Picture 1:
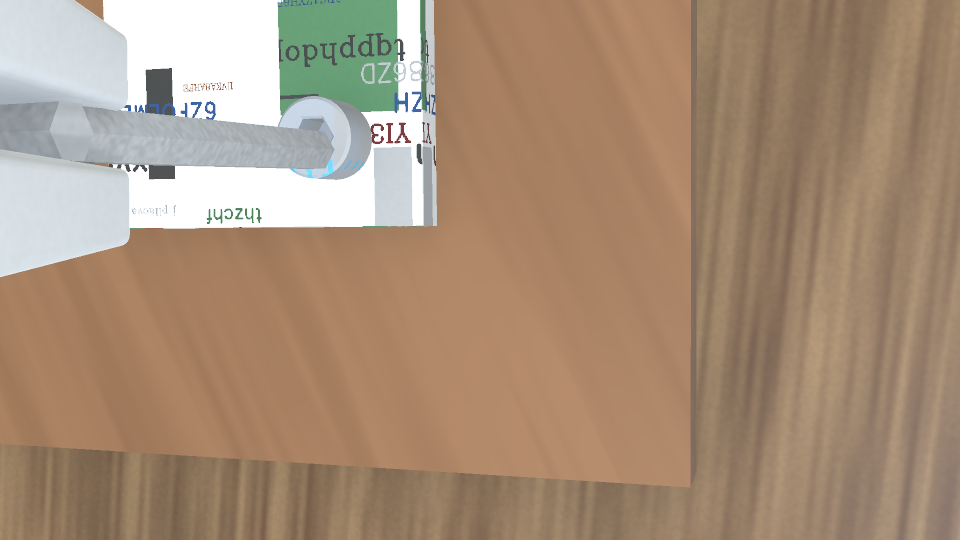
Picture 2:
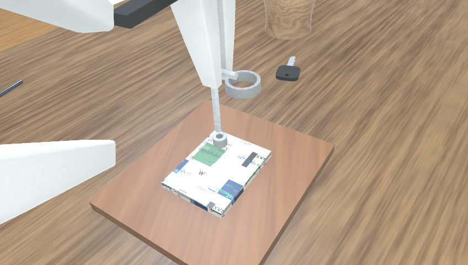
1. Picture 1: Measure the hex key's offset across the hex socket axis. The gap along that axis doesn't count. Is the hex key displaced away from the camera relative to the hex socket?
No

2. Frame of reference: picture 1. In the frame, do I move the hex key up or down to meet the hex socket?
up

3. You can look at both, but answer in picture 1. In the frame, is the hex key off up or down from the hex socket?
down

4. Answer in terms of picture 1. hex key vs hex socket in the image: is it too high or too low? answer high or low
low
